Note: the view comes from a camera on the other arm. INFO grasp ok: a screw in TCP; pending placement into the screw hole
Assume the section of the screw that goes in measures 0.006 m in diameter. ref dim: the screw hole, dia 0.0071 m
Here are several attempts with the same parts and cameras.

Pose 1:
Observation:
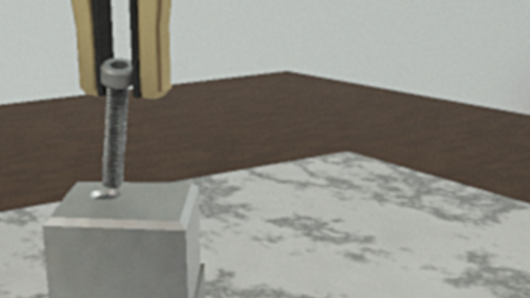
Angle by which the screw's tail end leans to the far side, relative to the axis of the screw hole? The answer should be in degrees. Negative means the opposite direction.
-20
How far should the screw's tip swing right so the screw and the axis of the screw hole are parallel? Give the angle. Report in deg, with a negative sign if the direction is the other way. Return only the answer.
5

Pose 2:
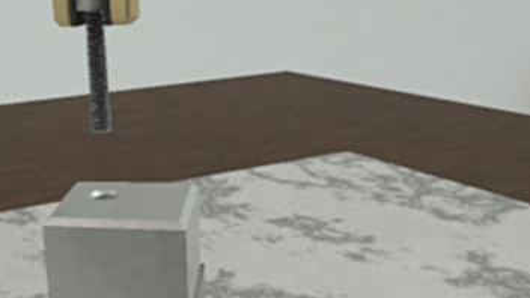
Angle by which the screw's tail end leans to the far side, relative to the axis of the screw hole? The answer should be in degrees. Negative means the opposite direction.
0
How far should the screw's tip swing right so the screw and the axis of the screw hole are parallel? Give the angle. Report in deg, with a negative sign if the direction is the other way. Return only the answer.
0

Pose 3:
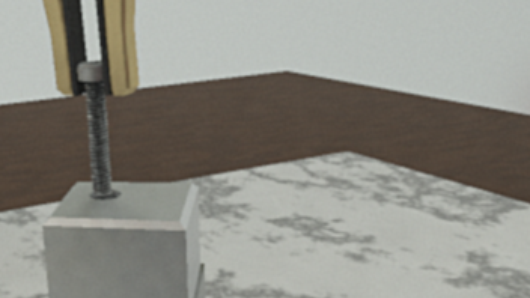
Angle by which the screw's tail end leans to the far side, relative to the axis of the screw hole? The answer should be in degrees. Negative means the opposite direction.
0
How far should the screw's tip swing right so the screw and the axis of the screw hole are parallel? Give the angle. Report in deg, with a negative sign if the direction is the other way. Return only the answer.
0

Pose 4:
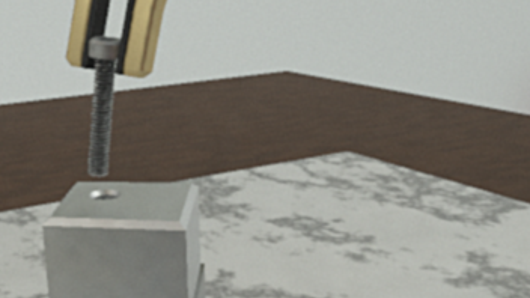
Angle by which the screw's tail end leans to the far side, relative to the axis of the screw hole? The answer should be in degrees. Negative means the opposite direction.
-5
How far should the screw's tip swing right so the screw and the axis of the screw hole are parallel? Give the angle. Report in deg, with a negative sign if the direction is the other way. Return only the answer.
7

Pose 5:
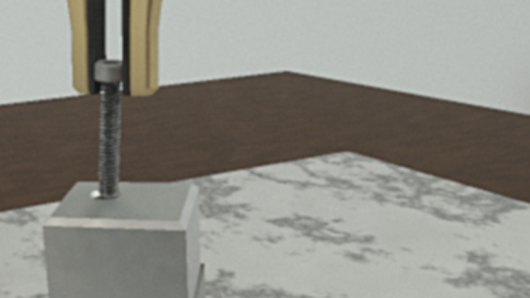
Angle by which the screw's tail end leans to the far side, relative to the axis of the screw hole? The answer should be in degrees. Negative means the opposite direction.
-4
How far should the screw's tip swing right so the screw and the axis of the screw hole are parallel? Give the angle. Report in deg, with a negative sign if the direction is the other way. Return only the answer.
5

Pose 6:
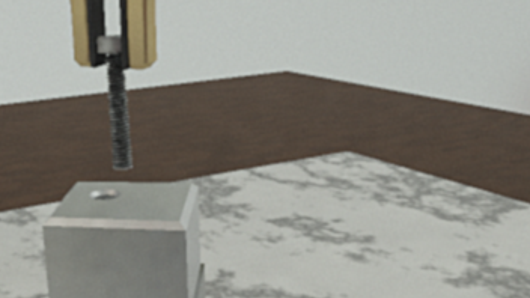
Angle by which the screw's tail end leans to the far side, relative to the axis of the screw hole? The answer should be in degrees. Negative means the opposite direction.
4
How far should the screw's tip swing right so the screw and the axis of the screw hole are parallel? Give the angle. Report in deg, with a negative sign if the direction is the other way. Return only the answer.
-1
